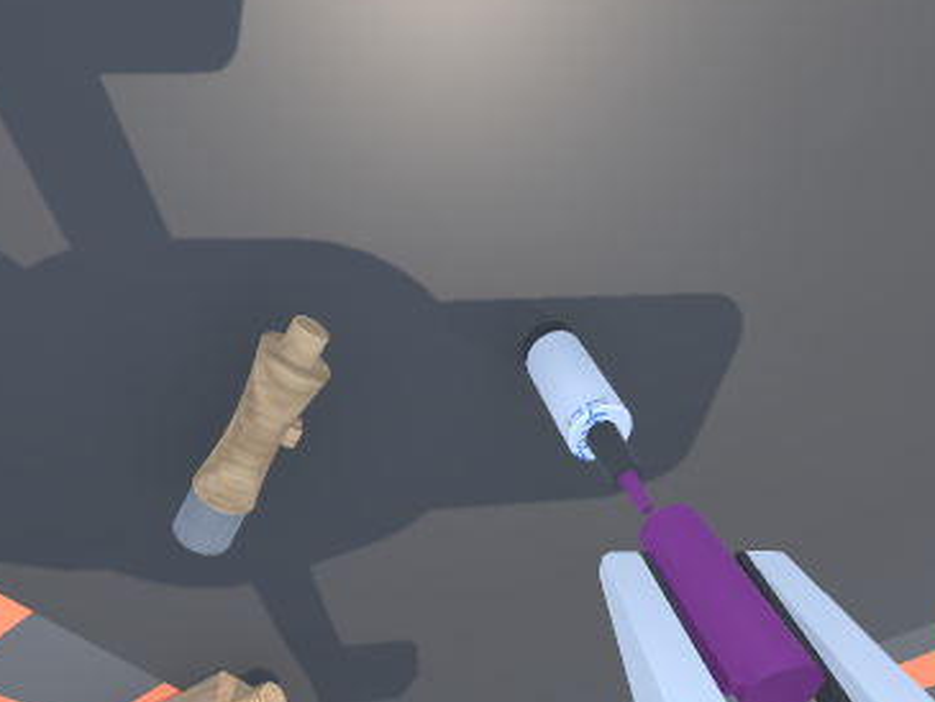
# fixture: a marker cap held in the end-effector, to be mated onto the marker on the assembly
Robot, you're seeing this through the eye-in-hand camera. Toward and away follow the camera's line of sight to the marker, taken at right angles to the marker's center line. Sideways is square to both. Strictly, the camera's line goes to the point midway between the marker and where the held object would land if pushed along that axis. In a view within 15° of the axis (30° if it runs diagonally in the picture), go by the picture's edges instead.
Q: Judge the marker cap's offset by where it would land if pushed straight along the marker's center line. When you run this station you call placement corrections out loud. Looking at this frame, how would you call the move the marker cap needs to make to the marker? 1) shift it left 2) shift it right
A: 1
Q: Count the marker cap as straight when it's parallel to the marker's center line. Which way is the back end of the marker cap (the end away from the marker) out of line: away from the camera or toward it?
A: Toward it
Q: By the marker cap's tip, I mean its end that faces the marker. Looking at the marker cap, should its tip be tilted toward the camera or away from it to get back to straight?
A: toward
